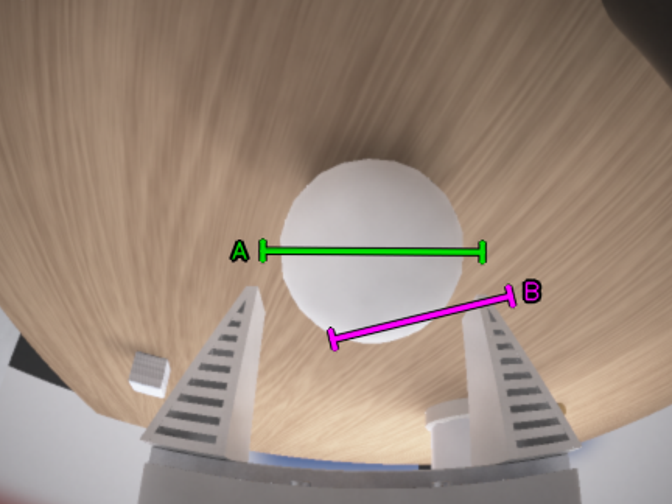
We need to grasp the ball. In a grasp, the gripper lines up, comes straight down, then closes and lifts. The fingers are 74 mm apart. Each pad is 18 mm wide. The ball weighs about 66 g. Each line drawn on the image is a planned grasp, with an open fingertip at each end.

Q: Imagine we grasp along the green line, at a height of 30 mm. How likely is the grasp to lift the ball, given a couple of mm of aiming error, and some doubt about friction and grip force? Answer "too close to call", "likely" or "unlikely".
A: likely
